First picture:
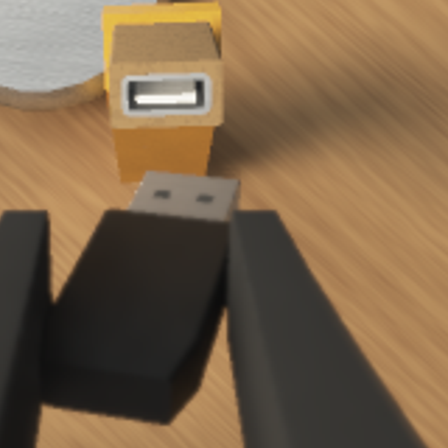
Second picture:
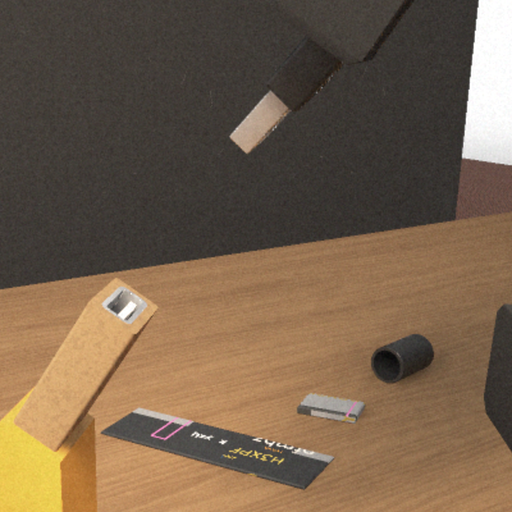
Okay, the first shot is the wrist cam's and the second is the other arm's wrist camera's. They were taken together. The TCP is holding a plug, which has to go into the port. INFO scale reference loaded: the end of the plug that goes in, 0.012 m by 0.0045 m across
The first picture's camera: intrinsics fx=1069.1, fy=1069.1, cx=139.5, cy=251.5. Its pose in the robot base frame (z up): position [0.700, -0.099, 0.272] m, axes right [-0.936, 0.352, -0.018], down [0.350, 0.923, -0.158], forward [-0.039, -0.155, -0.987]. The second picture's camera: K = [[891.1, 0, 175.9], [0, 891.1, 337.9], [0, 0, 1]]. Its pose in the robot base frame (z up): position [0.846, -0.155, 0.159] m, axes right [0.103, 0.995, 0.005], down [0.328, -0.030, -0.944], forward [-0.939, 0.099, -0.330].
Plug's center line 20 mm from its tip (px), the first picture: (155, 276)

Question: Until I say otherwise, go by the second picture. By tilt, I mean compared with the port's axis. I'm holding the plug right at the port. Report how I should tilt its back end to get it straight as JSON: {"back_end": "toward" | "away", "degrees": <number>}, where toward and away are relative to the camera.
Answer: {"back_end": "away", "degrees": 15}

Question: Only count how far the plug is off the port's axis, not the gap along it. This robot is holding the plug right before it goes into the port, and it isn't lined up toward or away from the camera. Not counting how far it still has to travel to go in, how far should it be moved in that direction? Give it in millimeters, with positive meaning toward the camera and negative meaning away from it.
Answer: +2.4 mm

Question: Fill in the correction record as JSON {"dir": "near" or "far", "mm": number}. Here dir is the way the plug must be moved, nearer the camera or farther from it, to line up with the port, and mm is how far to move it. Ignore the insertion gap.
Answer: {"dir": "near", "mm": 2.4}
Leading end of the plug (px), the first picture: (193, 190)

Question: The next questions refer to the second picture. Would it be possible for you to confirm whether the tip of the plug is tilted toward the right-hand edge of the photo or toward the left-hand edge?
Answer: It is tilted toward the left-hand edge.
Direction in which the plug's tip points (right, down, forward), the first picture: [0.25, -0.53, 0.81]
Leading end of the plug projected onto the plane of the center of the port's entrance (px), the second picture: (136, 306)
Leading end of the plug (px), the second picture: (248, 136)
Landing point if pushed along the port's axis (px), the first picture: (182, 105)
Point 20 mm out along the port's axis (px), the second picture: (179, 221)
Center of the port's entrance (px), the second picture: (125, 304)
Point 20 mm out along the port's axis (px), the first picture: (169, 131)

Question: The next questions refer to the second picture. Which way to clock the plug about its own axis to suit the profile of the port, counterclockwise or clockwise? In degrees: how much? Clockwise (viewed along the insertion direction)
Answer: 2° counterclockwise
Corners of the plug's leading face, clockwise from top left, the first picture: (146, 169), (241, 179), (240, 210), (147, 200)
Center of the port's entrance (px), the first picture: (166, 94)
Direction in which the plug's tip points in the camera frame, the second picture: [-0.57, 0.55, 0.61]
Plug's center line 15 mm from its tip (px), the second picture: (304, 75)

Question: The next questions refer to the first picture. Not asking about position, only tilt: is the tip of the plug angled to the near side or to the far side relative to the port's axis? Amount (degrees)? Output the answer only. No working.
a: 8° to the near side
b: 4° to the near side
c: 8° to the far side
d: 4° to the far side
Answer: a

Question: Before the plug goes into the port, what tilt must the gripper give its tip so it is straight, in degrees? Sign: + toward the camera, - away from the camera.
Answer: -8°

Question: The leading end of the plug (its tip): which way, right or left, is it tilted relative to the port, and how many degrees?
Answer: Right, 15°

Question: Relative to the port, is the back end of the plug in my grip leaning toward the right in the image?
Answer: No
